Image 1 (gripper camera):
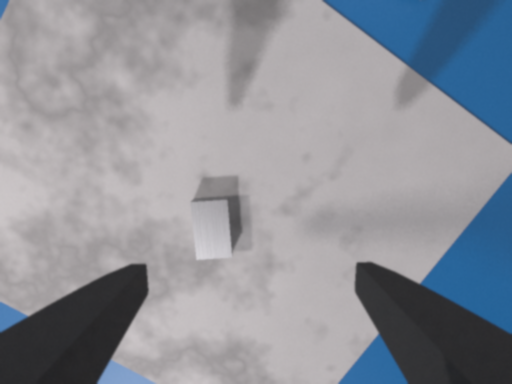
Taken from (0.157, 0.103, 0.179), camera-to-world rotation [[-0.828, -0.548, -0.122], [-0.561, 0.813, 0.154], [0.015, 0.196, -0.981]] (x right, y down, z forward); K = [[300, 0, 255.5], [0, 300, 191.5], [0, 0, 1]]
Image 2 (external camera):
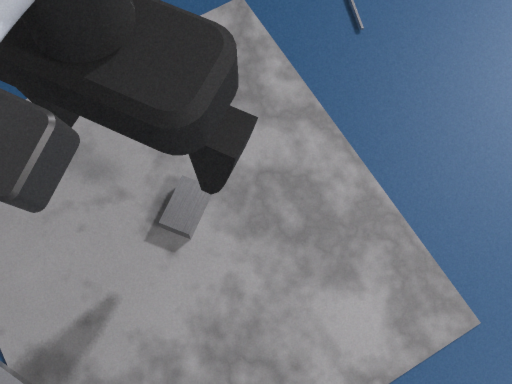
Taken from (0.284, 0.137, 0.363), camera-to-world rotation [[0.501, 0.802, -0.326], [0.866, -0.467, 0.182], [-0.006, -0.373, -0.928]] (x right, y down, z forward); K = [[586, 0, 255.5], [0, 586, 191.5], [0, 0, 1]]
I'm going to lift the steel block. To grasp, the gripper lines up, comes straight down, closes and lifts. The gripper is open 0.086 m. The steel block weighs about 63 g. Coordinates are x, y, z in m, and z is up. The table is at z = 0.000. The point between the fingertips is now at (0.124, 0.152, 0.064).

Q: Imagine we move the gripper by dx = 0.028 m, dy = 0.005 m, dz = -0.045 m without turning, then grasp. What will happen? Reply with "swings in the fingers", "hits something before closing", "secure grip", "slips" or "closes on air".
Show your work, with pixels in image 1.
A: Open fingertips: (127, 219) and (282, 218)
Their height above the table: 0.018 m
Way in: clear.
Between the pads: nothing. They close 0.008 m short of it.
Answer: closes on air

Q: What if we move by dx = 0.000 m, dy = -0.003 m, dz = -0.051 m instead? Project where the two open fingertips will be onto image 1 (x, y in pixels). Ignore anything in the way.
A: (180, 231) and (328, 230)

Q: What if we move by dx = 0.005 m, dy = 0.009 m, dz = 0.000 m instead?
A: (127, 287) and (333, 285)
